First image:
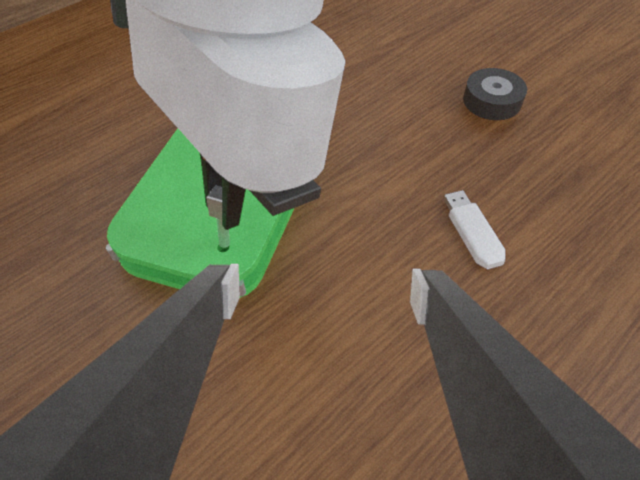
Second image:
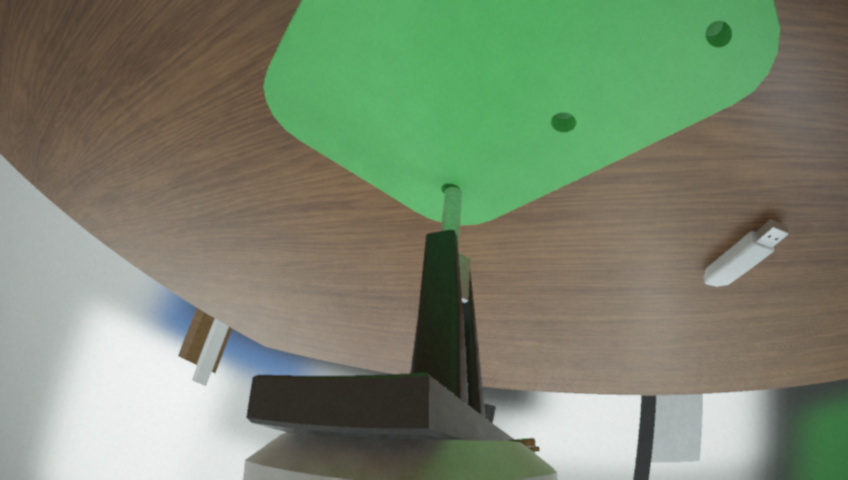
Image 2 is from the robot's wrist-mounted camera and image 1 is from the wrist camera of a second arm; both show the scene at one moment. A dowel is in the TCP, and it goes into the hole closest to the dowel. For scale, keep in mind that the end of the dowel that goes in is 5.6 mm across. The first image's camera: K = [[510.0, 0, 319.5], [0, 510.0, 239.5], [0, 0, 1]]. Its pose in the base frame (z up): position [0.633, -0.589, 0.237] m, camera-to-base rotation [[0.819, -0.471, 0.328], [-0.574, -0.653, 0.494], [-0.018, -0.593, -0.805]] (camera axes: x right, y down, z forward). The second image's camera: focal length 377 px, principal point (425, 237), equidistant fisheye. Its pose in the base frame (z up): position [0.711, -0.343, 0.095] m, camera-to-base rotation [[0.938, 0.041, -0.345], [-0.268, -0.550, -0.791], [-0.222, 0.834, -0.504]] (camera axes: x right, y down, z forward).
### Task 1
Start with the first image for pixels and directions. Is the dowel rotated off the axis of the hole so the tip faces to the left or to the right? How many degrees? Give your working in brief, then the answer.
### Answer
Tip at (224, 244)
30 mm back along its center line: (220, 203)
If it were straight, that would be at (213, 206)
The difference has a component of 7.2 px to the right
At about 2.13 px/mm, that's 7.2 / 2.13 = 3.4 mm
Its tail end leans asin(3.4 / 30) = 7° that way, so its tip points to the left
=> left, 7 degrees
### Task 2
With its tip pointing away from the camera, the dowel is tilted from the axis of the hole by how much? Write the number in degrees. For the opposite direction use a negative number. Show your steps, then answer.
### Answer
Tip at (224, 244)
30 mm back along its center line: (220, 203)
If it were straight, that would be at (213, 206)
The difference has a component of 1.7 px further from the camera
At about 1.58 px/mm, that's 1.7 / 1.58 = 1.1 mm
Its tail end leans asin(1.1 / 30) = 2° that way, so its tip points nearer to the camera
=> -2
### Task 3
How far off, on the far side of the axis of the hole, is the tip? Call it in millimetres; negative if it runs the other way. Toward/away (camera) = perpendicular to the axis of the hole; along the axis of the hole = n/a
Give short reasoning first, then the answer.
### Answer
The first image: tip at (224, 244), hole at (223, 247)
The second image: tip at (453, 191), hole at (450, 190)
Let g be the gap along the axis, d the offset away from the first image's camera, and s the offset to the right in the first image
s ≈ 1.1 mm
In the first image it looks 1.5 mm out along the axis: 0.61 g + 0.8 d = 1.5
In the second image it looks 0.3 mm out along the axis: 0.79 g - 0.62 d - 0.06 s = 0.3
Solving: g = 1.2 mm, d = 1.0 mm
=> 1.0
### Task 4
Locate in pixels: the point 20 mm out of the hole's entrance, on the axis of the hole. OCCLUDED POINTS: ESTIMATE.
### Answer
(216, 223)
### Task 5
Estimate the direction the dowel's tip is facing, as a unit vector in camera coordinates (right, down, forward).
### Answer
[-0.08, 0.65, 0.76]
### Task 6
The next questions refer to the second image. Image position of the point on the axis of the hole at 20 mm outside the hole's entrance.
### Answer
(438, 243)
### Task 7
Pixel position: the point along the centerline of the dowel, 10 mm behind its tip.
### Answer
(451, 217)
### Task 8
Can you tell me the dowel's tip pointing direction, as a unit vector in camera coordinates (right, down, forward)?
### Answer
[0.11, -0.83, 0.54]
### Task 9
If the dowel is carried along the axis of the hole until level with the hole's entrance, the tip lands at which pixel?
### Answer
(454, 188)
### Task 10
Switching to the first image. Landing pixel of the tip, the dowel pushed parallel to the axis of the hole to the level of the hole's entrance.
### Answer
(225, 245)
